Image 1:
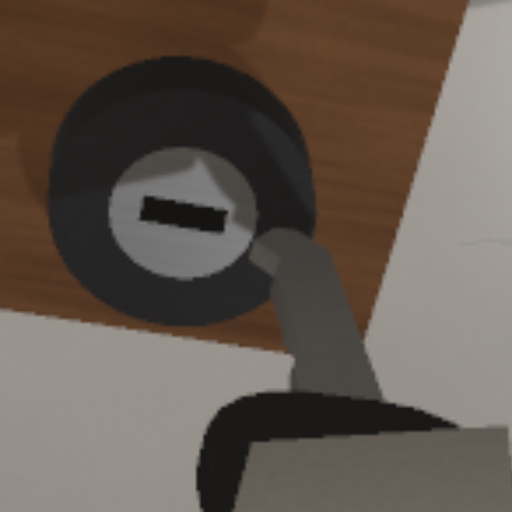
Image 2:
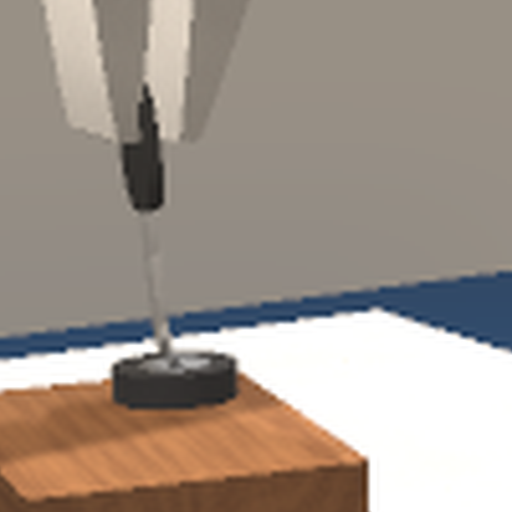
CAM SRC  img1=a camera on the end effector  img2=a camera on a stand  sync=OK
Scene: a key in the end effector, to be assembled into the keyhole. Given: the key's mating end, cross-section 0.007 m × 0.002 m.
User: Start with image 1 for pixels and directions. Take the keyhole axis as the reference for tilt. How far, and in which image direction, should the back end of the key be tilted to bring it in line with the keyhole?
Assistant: 5° to the left

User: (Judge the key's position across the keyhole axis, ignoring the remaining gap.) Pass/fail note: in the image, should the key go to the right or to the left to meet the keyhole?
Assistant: To the left

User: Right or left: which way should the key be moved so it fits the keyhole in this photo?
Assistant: left

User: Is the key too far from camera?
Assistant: Yes

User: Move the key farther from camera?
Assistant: No

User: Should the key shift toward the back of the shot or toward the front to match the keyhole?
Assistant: Toward the front

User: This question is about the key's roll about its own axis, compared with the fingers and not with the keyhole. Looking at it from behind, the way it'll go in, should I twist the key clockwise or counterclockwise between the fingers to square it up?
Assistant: counterclockwise
